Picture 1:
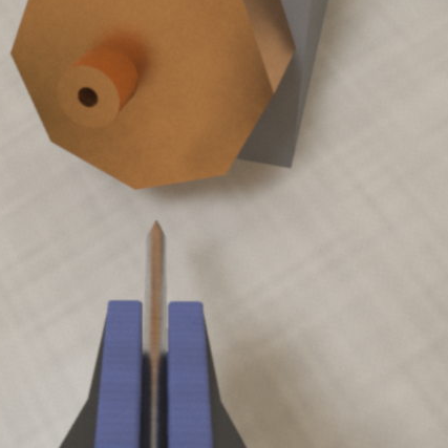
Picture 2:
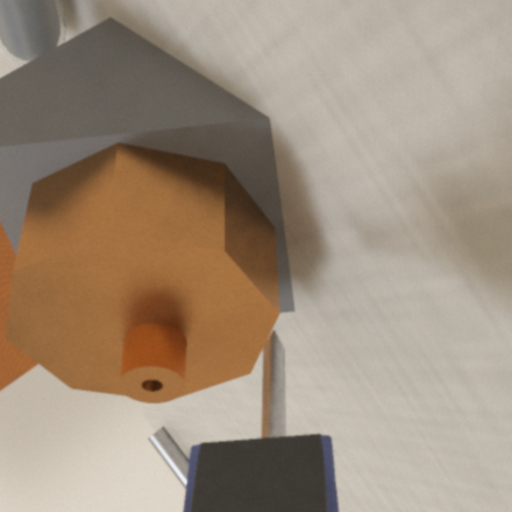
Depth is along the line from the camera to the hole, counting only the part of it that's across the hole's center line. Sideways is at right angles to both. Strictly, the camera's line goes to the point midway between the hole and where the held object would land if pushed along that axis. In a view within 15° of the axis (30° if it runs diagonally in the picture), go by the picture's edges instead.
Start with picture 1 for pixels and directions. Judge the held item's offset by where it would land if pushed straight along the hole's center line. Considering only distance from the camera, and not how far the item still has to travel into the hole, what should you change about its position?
Move it closer to the camera
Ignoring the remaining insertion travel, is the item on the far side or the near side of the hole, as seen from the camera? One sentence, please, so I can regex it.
It is on the far side.
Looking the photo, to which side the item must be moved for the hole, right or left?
Left
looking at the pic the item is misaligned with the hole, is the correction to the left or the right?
to the left
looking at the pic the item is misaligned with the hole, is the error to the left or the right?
to the right
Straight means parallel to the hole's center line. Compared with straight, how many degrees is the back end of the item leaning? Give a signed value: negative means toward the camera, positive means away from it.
-10°
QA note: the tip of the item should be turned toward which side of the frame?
Right
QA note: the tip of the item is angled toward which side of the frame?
Left
